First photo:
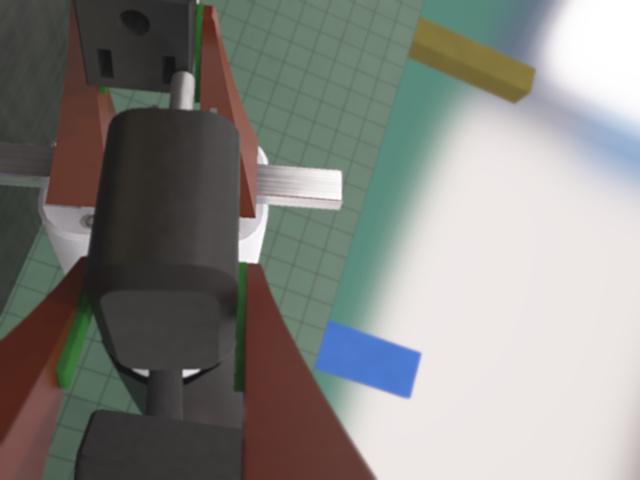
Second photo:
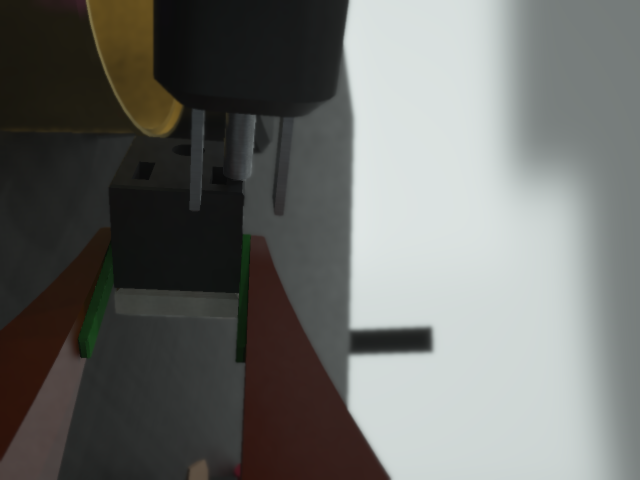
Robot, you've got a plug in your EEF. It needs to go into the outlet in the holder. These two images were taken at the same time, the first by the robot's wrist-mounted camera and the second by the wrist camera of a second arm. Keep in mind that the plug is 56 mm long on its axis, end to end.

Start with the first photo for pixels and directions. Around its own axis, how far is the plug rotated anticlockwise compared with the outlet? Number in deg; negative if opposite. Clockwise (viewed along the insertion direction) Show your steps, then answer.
Across its tip, its midline runs from (151, 96) to (217, 100)
Matched to the outlet, that would run from (150, 95) to (217, 101)
So it's rolled about 2° anticlockwise
Final answer: 2
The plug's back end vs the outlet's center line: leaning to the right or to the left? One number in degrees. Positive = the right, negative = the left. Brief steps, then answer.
Tip at (184, 98)
50 mm back along its center line: (168, 302)
If it were straight, that would be at (162, 300)
The difference has a component of 6.4 px to the right
At about 5.83 px/mm, that's 6.4 / 5.83 = 1.1 mm
Its back end leans asin(1.1 / 50) = 1° that way, so its tip points to the left
Final answer: 1
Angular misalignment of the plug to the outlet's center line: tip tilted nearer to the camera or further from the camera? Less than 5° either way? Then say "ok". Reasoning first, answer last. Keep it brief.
Tip at (184, 98)
50 mm back along its center line: (168, 302)
If it were straight, that would be at (162, 300)
The difference has a component of 2.0 px further from the camera
At about 2.74 px/mm, that's 2.0 / 2.74 = 0.7 mm
Its back end leans asin(0.7 / 50) = 1° that way, so its tip points nearer to the camera
Final answer: ok
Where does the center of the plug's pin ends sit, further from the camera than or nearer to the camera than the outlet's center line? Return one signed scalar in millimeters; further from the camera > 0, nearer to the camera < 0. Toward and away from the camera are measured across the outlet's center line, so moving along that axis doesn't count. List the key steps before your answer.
The first photo: tip at (184, 98), outlet at (135, 47)
The second photo: tip at (236, 191), outlet at (185, 161)
Let g be the gap along the axis, d the offset away from the first photo's camera, and s the offset to the right in the first photo
s ≈ 11.1 mm
In the first photo it looks 8.0 mm out along the axis: 0.65 g + 0.75 d - 0.05 s = 8.0
In the second photo it looks -4.6 mm out along the axis: 0.93 g - 0.37 d - 0.09 s = -4.6
Solving: g = 0.5 mm, d = 11.0 mm
Final answer: 11.0
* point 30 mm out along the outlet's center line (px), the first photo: (115, 160)
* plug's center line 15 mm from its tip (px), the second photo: (242, 102)
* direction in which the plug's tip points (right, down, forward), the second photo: [-0.12, 0.87, 0.48]
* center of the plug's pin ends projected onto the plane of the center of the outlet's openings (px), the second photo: (236, 193)
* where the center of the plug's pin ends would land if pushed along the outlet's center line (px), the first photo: (184, 97)
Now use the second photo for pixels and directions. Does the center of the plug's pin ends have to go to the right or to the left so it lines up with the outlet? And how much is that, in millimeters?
8.8 mm left
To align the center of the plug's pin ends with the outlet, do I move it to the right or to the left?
left
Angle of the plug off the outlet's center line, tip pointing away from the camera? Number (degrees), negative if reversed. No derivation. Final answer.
1
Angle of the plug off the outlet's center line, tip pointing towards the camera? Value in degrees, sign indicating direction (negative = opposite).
-1
